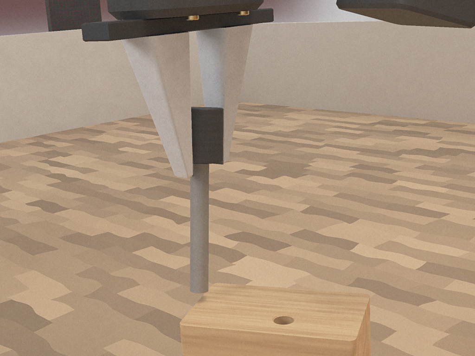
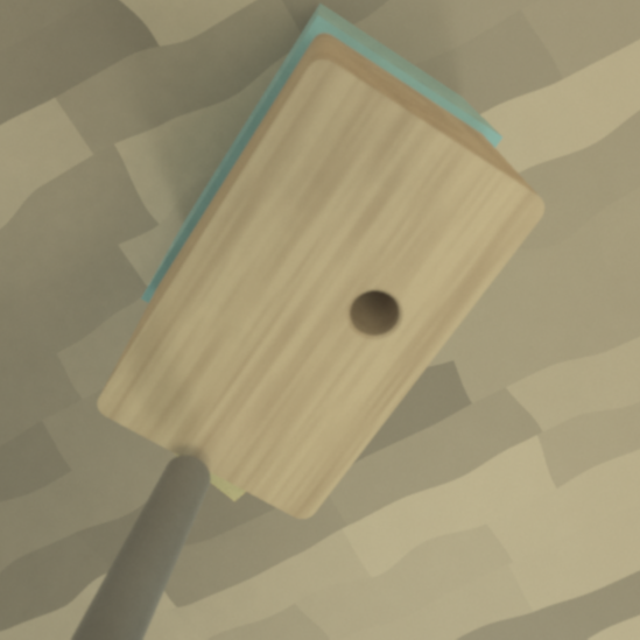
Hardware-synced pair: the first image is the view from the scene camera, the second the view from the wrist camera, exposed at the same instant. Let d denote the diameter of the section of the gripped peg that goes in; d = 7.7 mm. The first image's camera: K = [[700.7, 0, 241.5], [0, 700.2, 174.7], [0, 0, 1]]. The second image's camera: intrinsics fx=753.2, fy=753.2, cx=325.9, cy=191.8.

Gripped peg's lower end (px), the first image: (199,290)
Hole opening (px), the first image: (283,319)
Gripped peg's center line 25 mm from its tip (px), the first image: (199,231)
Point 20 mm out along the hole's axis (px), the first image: (281,271)
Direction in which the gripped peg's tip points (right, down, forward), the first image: [-0.01, 0.99, 0.13]
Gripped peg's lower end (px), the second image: (187,476)
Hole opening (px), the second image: (374,314)
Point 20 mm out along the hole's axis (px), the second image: (383,381)
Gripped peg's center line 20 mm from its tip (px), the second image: (146,559)
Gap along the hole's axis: 4.3 mm
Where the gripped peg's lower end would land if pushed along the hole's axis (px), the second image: (192,459)
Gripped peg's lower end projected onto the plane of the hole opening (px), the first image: (199,300)
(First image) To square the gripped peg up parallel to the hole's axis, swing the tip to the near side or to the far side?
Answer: Far side
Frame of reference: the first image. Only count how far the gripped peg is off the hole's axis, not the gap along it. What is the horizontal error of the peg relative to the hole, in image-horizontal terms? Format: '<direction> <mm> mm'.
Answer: left 33.1 mm
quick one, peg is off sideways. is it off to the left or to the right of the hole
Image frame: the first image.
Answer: to the left
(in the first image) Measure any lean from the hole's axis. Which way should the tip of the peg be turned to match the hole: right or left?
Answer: Right
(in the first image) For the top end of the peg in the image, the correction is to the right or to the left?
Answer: left
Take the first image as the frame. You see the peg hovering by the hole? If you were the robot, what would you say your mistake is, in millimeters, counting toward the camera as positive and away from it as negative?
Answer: -22.9 mm
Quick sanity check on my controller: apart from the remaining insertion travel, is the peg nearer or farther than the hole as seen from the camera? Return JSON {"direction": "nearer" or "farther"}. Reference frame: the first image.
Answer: {"direction": "farther"}
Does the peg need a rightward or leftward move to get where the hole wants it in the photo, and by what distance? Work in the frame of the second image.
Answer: Rightward, 26.8 mm
